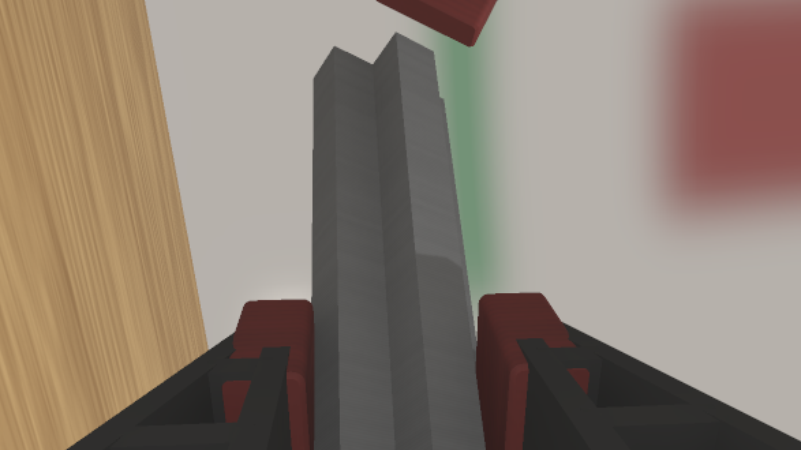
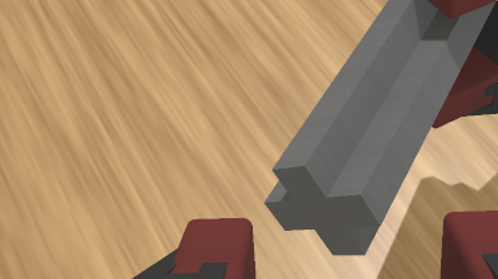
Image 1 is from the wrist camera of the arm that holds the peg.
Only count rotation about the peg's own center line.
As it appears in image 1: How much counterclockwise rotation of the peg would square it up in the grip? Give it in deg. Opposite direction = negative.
31
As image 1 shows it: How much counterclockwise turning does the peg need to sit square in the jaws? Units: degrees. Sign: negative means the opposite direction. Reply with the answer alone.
31
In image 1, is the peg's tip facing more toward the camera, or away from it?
Away
